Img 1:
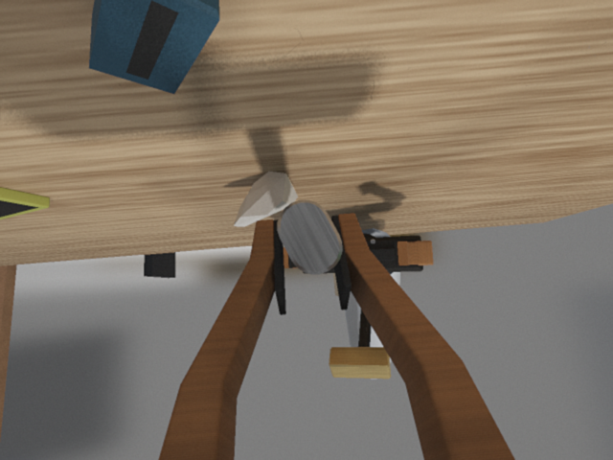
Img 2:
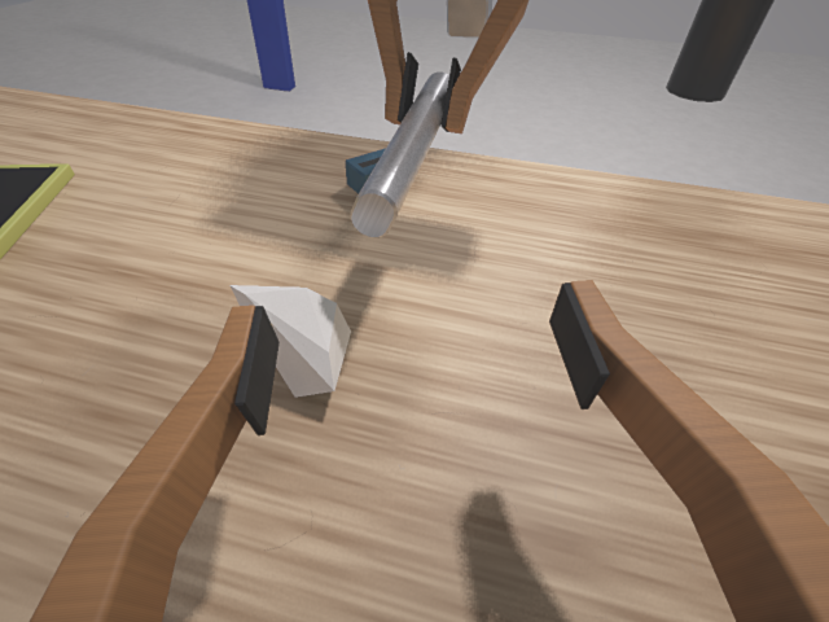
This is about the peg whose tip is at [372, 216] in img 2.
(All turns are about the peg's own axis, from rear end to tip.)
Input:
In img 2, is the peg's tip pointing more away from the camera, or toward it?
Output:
toward

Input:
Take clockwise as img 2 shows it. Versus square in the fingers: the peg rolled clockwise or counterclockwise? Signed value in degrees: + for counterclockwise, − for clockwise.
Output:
-23

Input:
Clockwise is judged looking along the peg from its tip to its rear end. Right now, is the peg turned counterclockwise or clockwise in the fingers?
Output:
clockwise

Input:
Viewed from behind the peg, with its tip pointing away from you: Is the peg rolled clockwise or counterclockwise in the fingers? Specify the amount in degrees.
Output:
counterclockwise, 23 deg

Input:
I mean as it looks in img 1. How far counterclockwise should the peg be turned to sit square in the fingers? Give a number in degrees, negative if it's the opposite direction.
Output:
-23
